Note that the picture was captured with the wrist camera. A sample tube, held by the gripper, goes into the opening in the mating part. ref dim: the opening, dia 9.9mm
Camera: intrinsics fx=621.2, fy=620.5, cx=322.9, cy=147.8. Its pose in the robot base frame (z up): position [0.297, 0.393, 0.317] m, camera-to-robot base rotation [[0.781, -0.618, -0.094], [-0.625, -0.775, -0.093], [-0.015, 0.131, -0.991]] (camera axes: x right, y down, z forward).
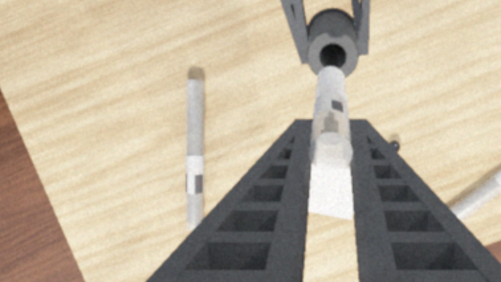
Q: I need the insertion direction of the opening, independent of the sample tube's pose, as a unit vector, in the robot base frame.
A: [0.16, 0.21, -0.97]
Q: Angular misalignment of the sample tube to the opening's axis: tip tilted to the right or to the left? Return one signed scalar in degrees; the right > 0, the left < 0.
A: 0
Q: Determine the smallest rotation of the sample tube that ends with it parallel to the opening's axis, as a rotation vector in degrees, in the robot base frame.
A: [4, -3, 0]
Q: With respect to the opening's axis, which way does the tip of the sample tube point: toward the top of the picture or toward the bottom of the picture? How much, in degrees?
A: 5° down
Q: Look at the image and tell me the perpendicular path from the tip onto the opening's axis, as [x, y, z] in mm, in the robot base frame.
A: [1.9, 1.1, 0.6]
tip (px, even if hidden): [330, 79]
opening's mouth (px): [332, 56]
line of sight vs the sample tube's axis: 12°
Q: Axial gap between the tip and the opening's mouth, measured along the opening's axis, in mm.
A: Unclear from nearly end-on: about 6 to 30 mm. A look from the side would help.
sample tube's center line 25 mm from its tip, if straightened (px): [330, 104]
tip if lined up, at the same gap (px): [333, 73]
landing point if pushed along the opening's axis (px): [330, 62]
